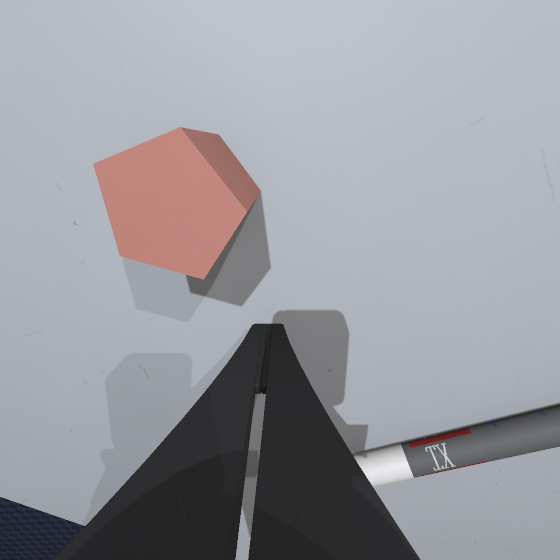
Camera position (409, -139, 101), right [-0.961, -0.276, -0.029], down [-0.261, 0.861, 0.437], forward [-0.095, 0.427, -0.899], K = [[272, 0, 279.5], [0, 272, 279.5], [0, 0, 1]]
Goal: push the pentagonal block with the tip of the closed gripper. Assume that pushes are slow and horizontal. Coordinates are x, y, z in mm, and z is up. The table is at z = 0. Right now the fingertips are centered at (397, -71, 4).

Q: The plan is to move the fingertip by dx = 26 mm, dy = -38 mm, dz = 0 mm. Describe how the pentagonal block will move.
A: It slides along with almost no turn.
